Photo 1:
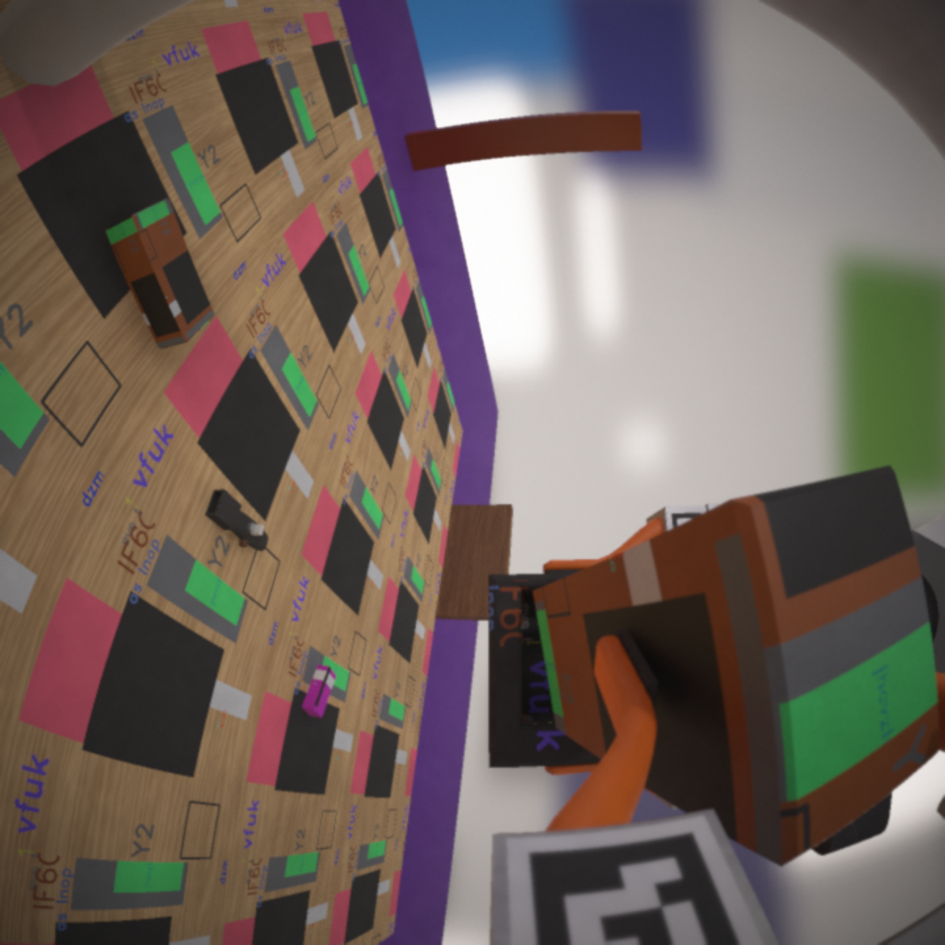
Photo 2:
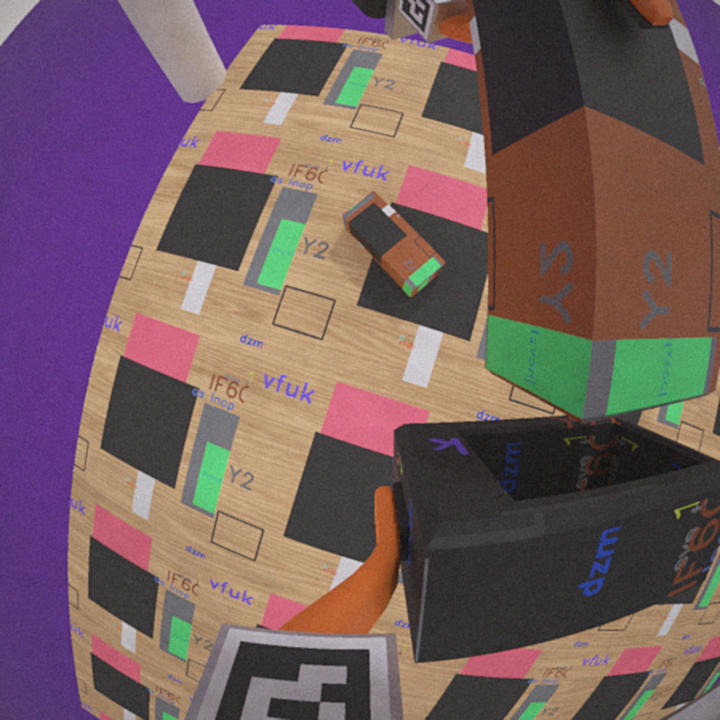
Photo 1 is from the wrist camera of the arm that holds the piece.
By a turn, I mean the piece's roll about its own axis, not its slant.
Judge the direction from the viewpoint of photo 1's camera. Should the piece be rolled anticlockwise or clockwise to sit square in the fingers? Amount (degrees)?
9 degrees clockwise

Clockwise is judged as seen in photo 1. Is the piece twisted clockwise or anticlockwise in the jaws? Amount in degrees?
9 degrees anticlockwise

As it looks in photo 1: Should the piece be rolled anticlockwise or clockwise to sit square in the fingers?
Clockwise
